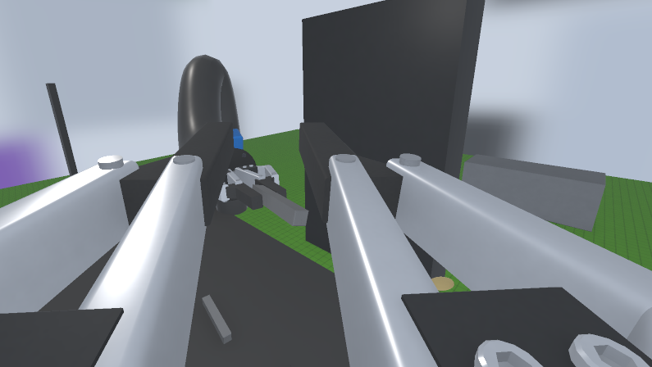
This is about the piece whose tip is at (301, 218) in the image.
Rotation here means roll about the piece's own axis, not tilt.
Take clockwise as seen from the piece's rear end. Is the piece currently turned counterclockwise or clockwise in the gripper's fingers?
counterclockwise
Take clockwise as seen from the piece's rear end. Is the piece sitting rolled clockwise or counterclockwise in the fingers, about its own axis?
counterclockwise
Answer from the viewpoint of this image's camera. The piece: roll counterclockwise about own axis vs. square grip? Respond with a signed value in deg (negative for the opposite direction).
-16
